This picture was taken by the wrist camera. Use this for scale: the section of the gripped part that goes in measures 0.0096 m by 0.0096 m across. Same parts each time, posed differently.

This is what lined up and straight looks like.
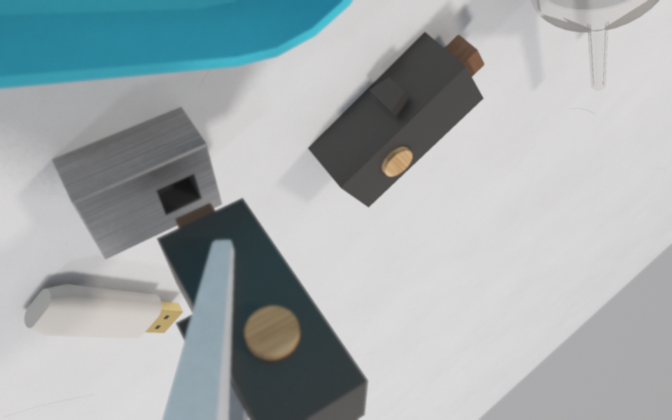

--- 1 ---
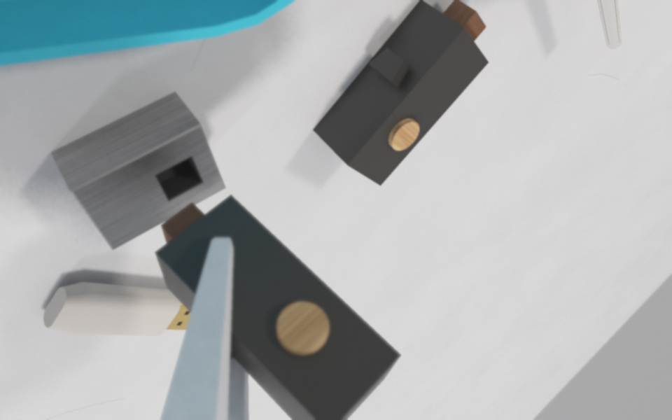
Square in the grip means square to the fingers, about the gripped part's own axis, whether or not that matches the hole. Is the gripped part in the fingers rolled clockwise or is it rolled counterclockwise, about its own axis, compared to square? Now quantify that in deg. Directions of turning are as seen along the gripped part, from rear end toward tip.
0.6° counterclockwise
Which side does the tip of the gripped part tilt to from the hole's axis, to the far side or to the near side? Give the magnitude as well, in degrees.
15.9° to the near side
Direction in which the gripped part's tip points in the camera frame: [-0.72, -0.64, 0.28]

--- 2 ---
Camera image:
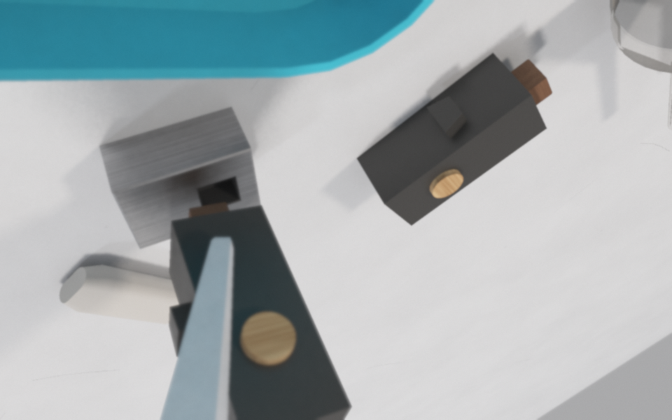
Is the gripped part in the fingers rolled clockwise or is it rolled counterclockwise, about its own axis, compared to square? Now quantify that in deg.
14.3° clockwise
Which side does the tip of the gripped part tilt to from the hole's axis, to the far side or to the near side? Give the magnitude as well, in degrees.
0.0°
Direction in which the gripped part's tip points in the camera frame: [-0.39, -0.74, 0.55]

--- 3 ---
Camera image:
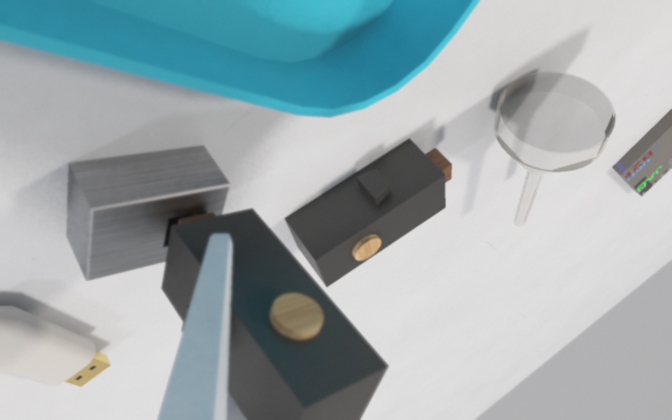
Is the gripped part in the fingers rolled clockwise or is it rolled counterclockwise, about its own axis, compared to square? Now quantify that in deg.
23.5° clockwise
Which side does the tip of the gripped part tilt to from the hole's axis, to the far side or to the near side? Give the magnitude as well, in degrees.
2.9° to the far side
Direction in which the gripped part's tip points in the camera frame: [-0.59, -0.60, 0.53]

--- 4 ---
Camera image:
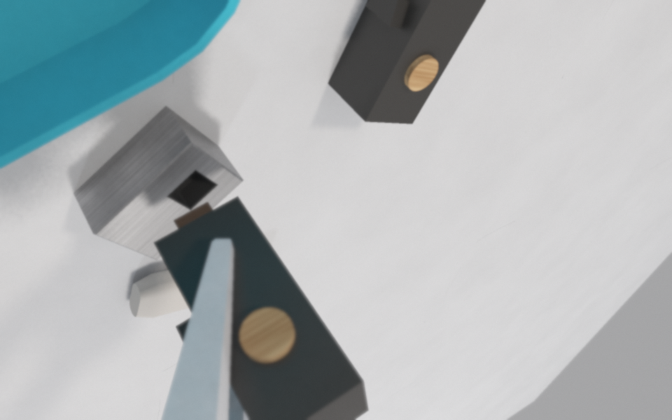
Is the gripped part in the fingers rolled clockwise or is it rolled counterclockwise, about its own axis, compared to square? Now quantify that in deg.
5.8° counterclockwise
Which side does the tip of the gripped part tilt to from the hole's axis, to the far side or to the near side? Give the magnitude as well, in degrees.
0.2° to the near side
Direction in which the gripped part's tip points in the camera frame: [-0.53, -0.67, 0.52]

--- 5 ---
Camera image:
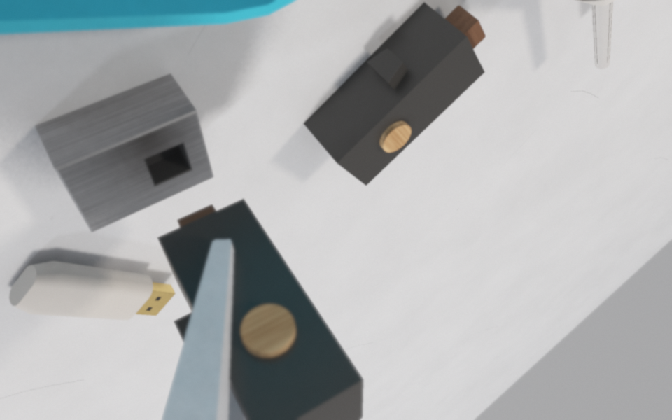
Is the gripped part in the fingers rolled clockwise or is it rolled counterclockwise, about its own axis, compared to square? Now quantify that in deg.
0.0°
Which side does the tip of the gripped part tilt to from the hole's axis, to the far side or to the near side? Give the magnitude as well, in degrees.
2.4° to the far side
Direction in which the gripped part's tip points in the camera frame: [-0.51, -0.66, 0.55]

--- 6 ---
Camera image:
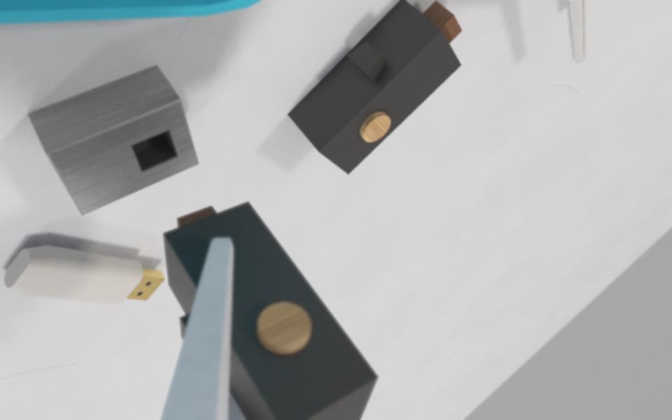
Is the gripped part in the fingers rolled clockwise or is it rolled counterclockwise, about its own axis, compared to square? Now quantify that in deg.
10.2° clockwise
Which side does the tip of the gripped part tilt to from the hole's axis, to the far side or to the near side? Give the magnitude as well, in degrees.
0.3° to the near side
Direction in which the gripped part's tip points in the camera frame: [-0.56, -0.66, 0.50]

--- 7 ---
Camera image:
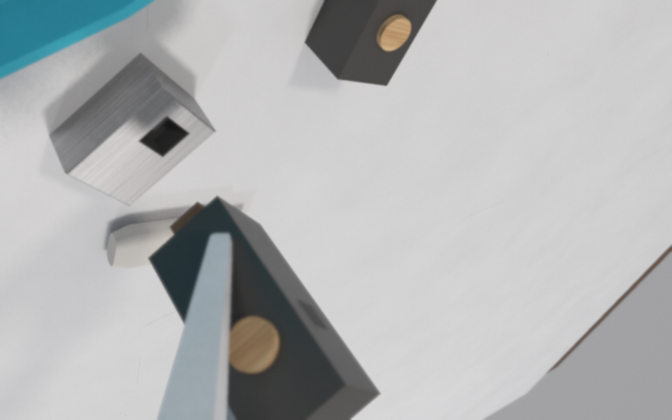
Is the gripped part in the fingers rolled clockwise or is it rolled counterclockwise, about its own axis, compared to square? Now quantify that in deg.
26.4° counterclockwise
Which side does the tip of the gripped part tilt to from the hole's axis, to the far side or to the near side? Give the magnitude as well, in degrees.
0.4° to the far side
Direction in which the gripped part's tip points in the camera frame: [-0.54, -0.67, 0.51]
